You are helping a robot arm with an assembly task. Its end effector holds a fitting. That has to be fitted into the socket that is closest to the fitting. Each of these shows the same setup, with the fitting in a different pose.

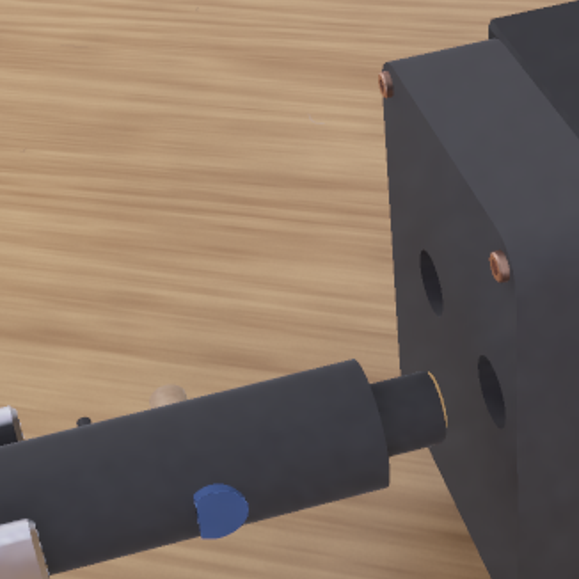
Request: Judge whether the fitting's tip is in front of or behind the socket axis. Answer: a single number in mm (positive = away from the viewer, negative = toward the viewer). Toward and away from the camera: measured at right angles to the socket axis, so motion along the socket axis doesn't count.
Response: 0.0
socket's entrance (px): (491,391)
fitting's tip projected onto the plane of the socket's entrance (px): (491,391)

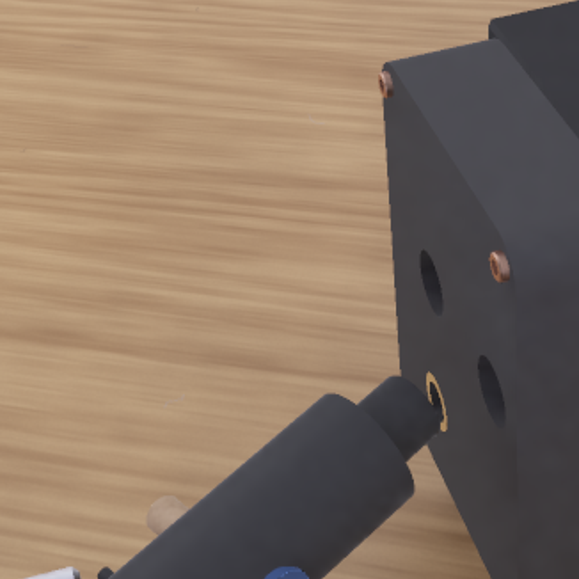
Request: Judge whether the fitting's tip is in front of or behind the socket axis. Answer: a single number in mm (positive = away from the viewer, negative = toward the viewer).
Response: 1.3
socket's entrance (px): (491,391)
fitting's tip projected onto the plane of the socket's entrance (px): (487,385)

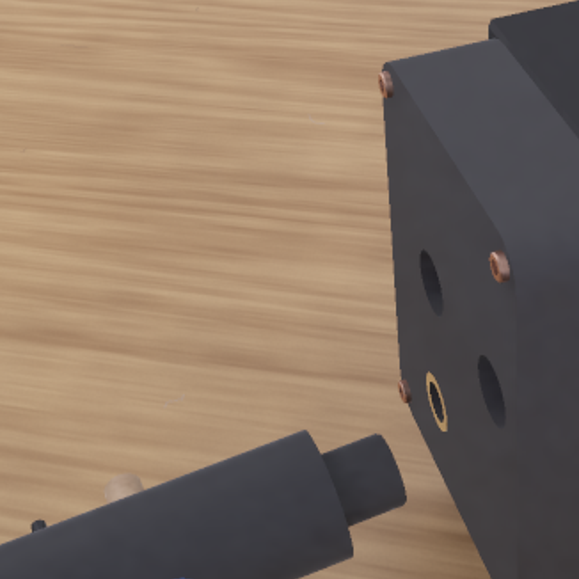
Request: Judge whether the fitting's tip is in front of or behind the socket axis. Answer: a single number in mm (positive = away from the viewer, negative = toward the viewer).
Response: -1.6
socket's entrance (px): (491,391)
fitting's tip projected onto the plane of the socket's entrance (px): (507,438)

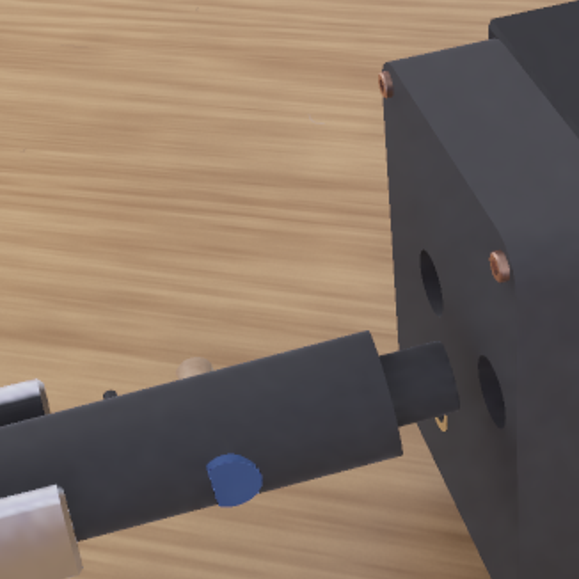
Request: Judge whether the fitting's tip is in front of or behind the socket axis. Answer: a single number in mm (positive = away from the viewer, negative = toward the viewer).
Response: 2.4
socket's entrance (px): (491,391)
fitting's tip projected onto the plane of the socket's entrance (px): (481,367)
